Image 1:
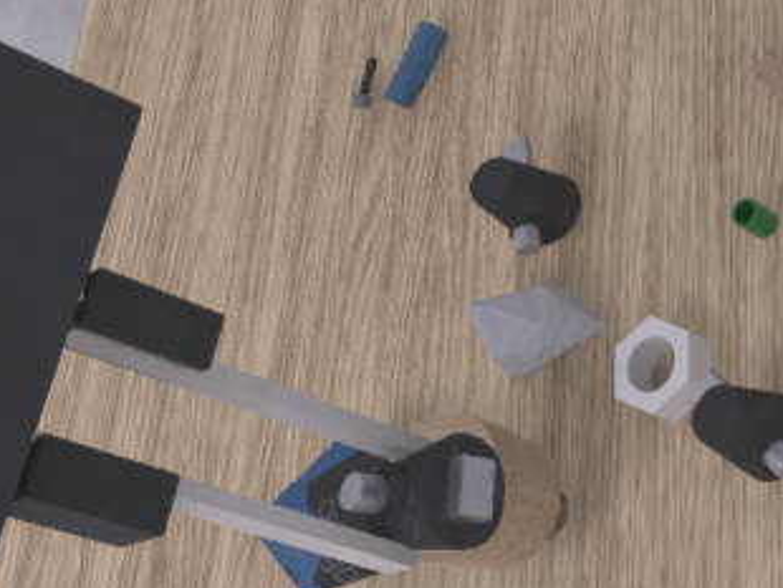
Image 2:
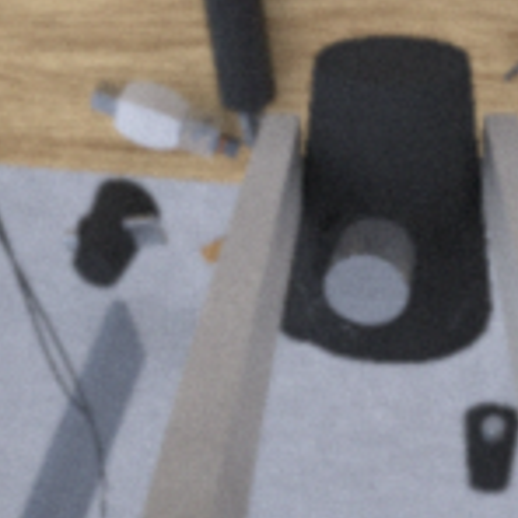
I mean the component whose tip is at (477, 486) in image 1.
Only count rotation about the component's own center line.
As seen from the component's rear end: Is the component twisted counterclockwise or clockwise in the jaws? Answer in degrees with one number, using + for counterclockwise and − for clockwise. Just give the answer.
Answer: -8
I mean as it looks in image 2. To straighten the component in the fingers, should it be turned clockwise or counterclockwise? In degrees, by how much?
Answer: counterclockwise, 8°
